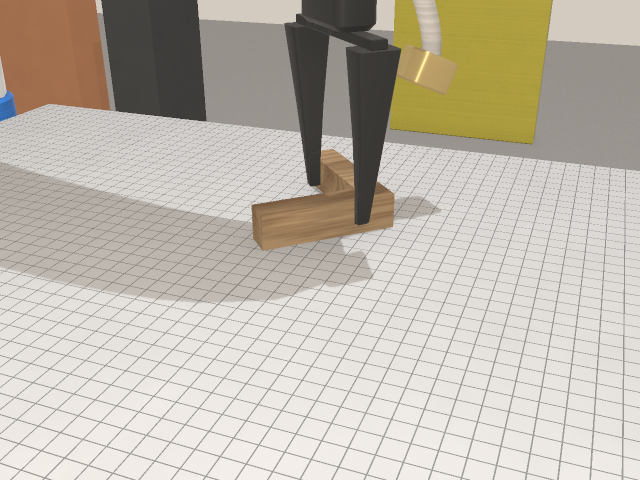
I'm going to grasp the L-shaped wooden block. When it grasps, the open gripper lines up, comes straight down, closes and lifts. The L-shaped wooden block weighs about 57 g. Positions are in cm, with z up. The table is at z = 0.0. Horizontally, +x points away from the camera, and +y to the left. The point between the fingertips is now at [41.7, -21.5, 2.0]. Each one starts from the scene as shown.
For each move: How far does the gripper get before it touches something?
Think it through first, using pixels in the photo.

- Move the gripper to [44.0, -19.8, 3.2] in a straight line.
Path of the gripper's tip: [336, 203] to [311, 174]
Height above the table: 2.0 cm to 3.2 cm
Nothing is in the way.
Answer: All the way

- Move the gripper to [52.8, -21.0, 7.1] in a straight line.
Path of the gripper's tip: [336, 203] to [327, 90]
Height above the table: 2.0 cm to 7.1 cm
Nothing is in the way.
Answer: All the way

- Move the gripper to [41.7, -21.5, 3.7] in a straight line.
Path of the gripper's tip: [336, 203] to [336, 179]
Height above the table: 2.0 cm to 3.7 cm
Nothing is in the way.
Answer: All the way
